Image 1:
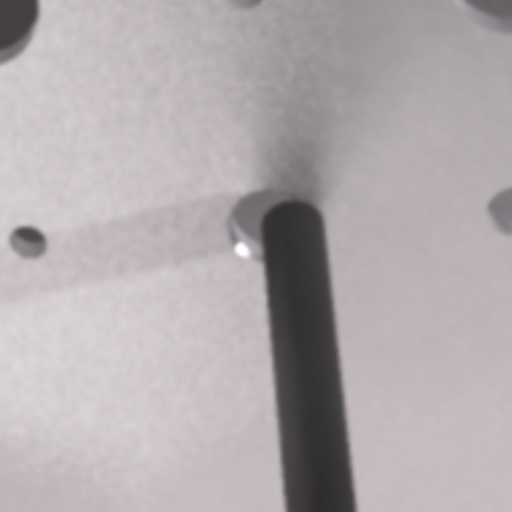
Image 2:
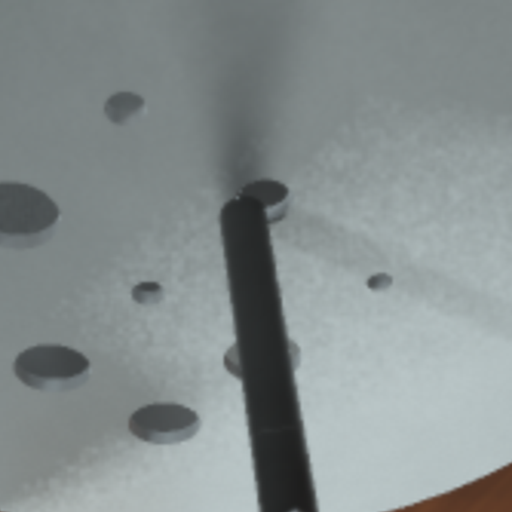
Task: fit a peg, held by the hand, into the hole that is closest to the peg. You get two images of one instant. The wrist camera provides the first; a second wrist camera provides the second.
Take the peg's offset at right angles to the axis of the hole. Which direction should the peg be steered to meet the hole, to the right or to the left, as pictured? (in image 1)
It should be steered to the left.

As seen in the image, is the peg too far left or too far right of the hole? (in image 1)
Too far right

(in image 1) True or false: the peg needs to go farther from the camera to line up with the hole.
True

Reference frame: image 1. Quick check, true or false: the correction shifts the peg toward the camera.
False

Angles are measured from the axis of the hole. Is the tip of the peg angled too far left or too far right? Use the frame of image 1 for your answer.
Too far left

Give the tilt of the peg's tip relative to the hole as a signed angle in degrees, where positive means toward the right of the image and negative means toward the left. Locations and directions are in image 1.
-4°

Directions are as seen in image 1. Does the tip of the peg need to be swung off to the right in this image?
Yes.

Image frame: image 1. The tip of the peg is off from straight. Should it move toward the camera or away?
away
